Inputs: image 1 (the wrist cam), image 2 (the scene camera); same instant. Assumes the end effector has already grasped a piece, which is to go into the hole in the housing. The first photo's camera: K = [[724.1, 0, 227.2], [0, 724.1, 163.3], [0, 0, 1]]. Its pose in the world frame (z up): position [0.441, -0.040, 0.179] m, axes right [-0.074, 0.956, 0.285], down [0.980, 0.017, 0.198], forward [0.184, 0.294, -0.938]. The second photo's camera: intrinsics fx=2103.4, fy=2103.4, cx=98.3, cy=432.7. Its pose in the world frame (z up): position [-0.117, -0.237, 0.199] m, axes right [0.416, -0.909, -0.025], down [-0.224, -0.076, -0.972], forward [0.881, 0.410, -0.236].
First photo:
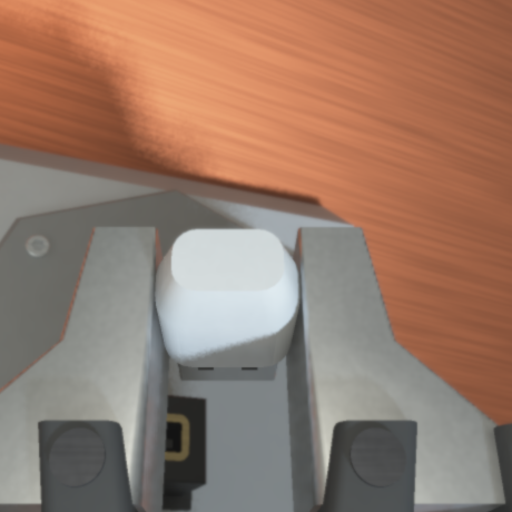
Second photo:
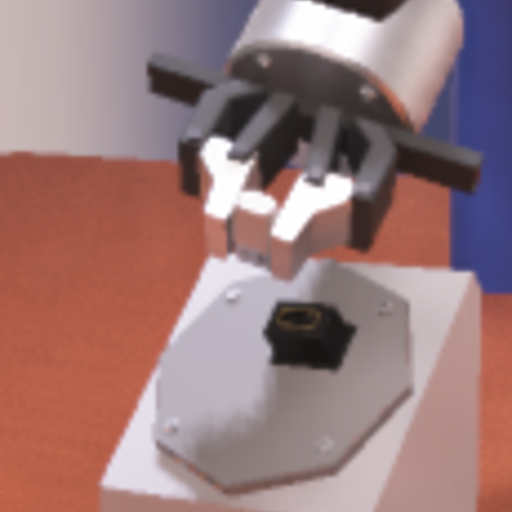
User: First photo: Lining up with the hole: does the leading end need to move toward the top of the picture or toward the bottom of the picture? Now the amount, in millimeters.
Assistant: 2 mm down

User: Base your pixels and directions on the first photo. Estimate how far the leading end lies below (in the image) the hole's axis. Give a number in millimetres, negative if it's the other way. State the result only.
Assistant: -2

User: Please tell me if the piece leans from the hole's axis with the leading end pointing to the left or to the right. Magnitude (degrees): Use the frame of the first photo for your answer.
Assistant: 22.0° right
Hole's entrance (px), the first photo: (145, 434)
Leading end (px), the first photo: (227, 363)
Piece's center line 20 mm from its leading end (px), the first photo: (227, 304)
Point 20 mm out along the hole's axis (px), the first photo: (186, 402)
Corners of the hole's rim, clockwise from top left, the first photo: (109, 416), (182, 422), (181, 453), (106, 448)
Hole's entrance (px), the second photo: (298, 318)
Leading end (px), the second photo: (256, 260)
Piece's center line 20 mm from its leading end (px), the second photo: (255, 223)
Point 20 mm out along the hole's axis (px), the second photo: (276, 279)
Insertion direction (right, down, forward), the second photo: [0.41, 0.57, 0.72]
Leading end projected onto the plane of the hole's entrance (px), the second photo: (291, 322)
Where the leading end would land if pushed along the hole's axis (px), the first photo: (154, 422)
